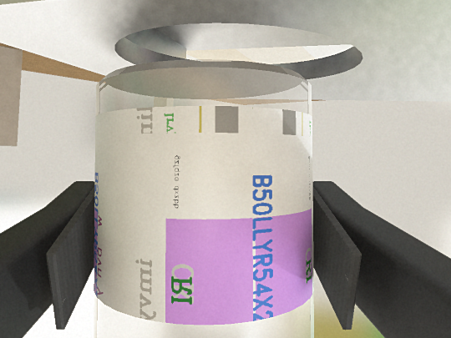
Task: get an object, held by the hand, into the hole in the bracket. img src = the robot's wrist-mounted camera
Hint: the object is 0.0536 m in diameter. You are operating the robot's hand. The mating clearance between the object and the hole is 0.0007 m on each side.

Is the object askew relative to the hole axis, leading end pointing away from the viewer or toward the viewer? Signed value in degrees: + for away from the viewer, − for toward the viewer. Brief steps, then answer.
Leading end at (203, 84)
50 mm back along its center line: (203, 280)
If it were straight, that would be at (192, 277)
The difference has a component of 2.5 px toward the viewer
At about 1.41 px/mm, that's 2.5 / 1.41 = 1.8 mm
Its back end leans asin(1.8 / 50) = 2° that way, so its leading end points away from the viewer
So: +2
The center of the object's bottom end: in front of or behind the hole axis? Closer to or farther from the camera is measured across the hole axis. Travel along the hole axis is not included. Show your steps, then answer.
Leading end at (203, 84), hole at (235, 61)
Gap along the axis ≈ 4.3 mm
Pushed straight in, it lands at (204, 67)
Its miss has a component of 7.9 px away from the viewer
Scale that way ≈ 0.86 px/mm
Offset = 7.9 / 0.86 = 9.2 mm
So: behind
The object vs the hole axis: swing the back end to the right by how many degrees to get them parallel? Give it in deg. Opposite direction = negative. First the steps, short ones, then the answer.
Leading end at (203, 84)
50 mm back along its center line: (203, 280)
If it were straight, that would be at (192, 277)
The difference has a component of 11.8 px to the right
At about 3.91 px/mm, that's 11.8 / 3.91 = 3.0 mm
Its back end leans asin(3.0 / 50) = 3° that way, so its leading end points to the left
So: -3
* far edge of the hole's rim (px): (230, 81)
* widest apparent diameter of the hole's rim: 247 px
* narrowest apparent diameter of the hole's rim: 58 px
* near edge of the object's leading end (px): (200, 59)
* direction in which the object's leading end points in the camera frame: [0.00, -1.00, 0.04]
